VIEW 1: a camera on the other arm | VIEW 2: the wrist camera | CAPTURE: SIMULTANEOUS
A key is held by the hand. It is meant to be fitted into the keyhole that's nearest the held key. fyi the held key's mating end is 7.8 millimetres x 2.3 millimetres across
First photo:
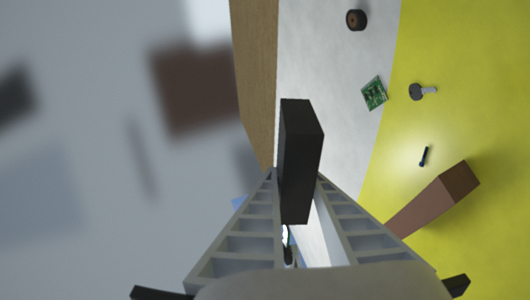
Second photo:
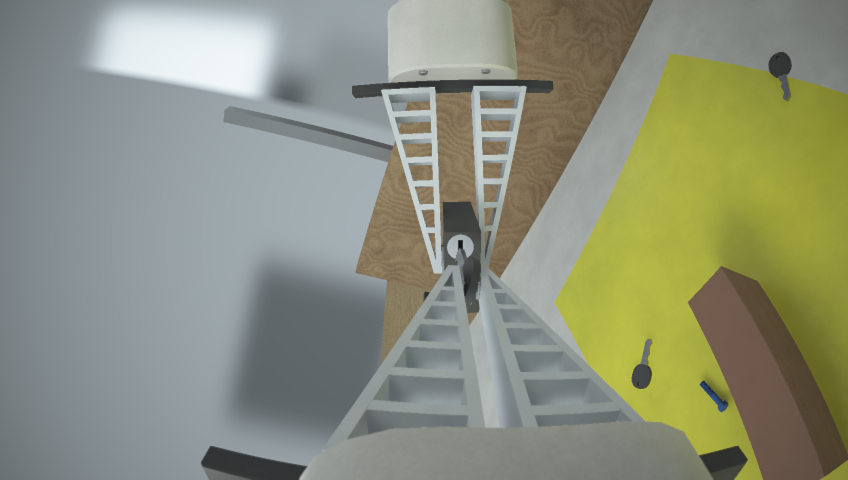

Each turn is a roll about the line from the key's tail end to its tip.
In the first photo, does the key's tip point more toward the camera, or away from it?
toward
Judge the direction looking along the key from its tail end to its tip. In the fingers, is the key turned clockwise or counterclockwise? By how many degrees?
14° clockwise
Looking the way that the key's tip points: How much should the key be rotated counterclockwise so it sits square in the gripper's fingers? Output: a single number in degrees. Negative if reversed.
14
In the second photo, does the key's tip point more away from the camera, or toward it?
away
